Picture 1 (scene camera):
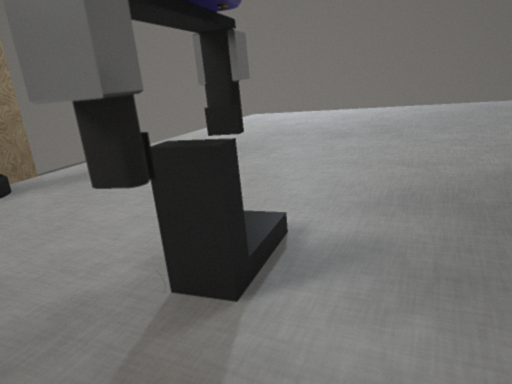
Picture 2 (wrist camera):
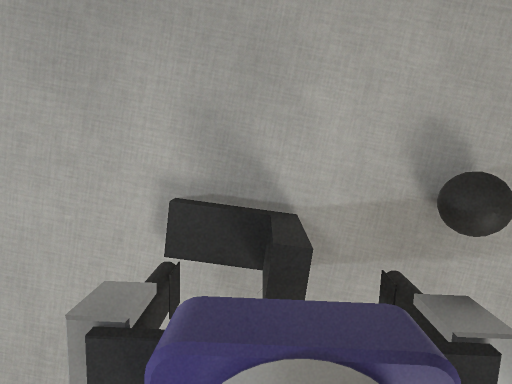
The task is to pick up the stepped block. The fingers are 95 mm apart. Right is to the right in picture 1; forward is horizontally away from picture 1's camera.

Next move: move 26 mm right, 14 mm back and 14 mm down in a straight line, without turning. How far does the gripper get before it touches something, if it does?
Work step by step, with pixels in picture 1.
Path of the gripper's tip: (189, 151) to (246, 183)
Height above the table: 70 mm to 56 mm
Nothing is in the way.
Answer: All the way
